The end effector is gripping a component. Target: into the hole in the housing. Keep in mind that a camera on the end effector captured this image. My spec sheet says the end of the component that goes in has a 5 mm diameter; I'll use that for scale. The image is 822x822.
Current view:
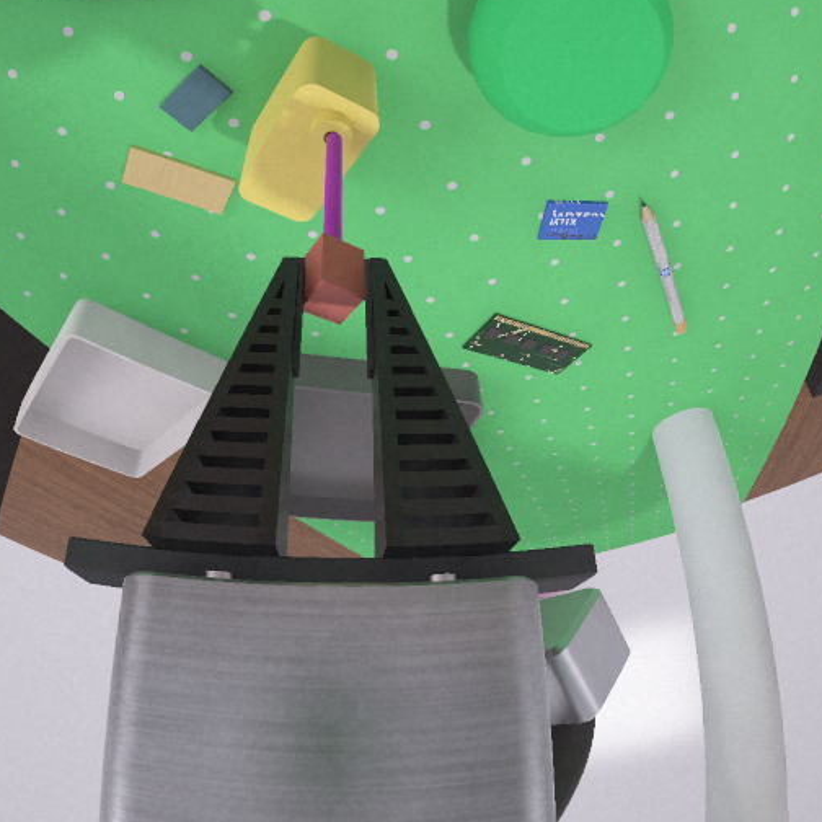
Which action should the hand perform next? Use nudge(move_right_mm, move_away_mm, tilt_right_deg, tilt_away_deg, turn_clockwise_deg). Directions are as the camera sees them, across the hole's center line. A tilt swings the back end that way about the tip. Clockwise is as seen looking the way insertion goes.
nudge(-0.8, 2.2, 0, 0, 0)
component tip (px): (334, 139)
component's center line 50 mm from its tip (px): (332, 249)
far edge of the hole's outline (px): (331, 145)
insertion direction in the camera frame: [0.01, -0.75, 0.66]
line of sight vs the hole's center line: 33°
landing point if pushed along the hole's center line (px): (334, 132)
